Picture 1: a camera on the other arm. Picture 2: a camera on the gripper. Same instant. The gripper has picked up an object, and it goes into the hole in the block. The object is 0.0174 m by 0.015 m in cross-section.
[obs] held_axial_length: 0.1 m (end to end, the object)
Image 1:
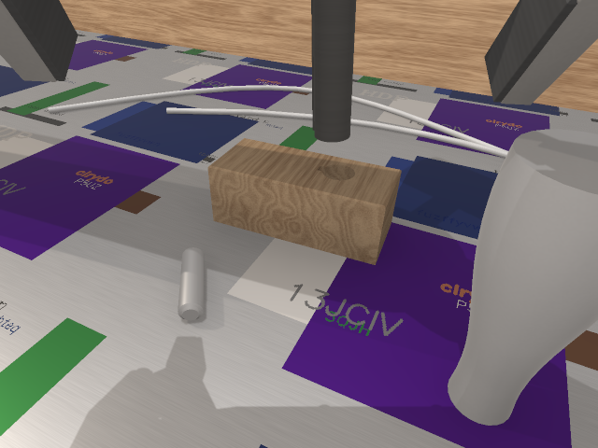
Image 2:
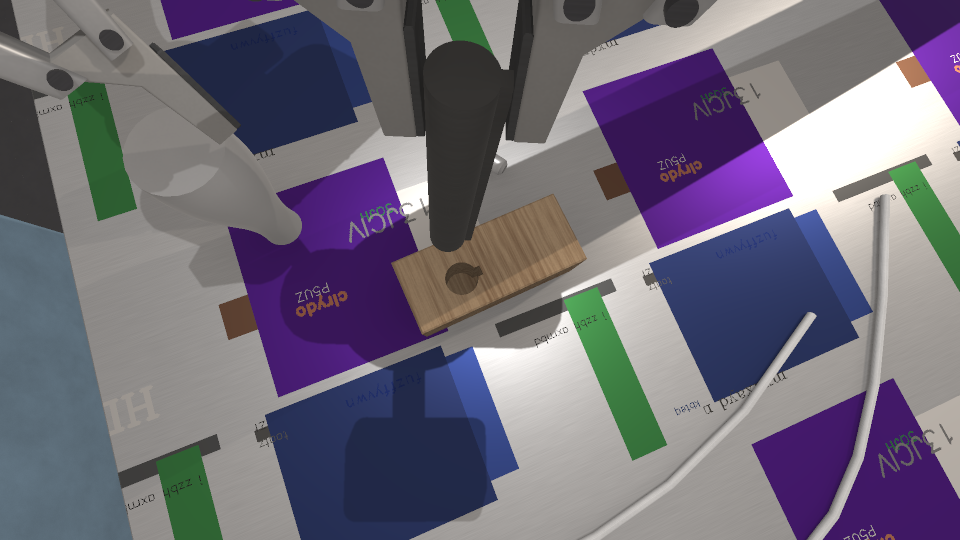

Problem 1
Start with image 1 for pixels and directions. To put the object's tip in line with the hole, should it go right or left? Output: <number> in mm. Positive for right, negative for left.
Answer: 4.4

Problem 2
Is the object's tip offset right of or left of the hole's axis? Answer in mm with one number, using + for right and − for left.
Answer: -4.4

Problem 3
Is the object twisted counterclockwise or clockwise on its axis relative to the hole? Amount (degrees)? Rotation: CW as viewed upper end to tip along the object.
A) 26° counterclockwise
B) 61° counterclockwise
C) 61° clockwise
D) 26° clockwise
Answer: D

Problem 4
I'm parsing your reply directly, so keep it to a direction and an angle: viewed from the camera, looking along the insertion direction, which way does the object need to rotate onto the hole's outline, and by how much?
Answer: counterclockwise 26°

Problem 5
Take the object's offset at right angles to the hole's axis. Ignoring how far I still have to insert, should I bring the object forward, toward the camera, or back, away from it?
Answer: I should bring it back.

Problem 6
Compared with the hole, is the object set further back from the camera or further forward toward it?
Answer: Further forward

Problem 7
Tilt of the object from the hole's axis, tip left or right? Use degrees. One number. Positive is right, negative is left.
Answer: 3

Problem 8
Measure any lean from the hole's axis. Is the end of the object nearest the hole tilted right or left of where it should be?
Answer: right
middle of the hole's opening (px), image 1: [338, 172]
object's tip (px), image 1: [332, 135]
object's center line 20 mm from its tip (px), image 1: [333, 87]
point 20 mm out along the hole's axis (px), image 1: [342, 133]
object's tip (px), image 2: [447, 234]
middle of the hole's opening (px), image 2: [461, 278]
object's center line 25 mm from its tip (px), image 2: [449, 214]
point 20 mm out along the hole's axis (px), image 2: [462, 270]
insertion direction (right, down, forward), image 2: [-0.05, 0.19, 0.98]
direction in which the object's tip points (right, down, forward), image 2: [-0.11, 0.22, 0.97]
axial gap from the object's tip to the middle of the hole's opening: 25.3 mm
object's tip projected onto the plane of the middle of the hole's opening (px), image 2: [449, 249]
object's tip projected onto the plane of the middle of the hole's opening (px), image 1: [327, 187]
